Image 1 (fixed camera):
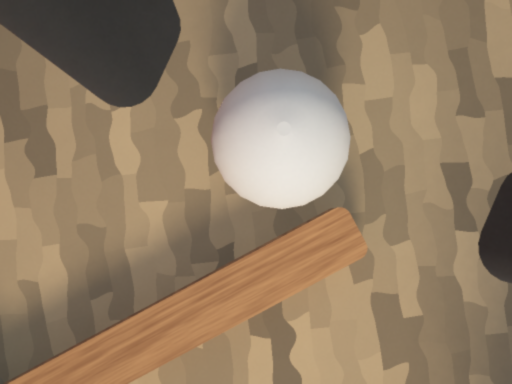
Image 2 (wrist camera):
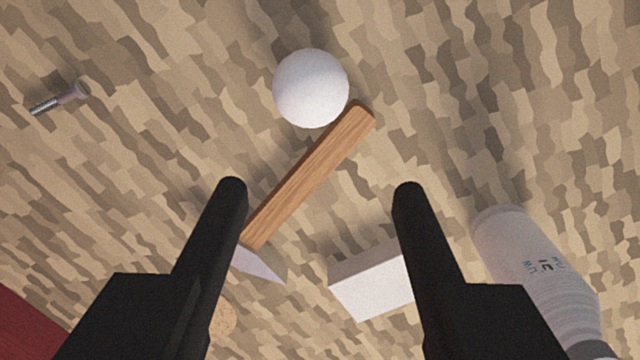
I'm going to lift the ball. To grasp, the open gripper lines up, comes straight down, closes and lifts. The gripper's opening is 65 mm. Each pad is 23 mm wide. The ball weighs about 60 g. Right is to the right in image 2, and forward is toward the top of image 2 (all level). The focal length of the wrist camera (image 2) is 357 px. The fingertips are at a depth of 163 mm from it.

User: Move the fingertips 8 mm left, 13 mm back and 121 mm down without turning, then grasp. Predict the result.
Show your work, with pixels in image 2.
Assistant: Open fingertips: [270, 126] and [354, 129]
Their height above the table: 36 mm
Way in: clear.
The fingers overlap it by 15 mm from their tips.
They meet a corner or a slope.
That's too steep for friction to hold.
Answer: It slips out as the fingers close.

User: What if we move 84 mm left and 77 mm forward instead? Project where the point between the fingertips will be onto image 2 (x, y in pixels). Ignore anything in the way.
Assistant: [82, 10]

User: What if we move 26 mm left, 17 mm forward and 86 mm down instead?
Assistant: [281, 103]

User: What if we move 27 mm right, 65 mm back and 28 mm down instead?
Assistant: [365, 264]

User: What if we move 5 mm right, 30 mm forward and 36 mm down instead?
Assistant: [332, 108]

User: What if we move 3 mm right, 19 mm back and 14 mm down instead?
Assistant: [327, 214]

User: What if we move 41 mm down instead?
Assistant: [321, 158]

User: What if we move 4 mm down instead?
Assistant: [320, 192]

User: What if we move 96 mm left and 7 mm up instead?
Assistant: [102, 204]
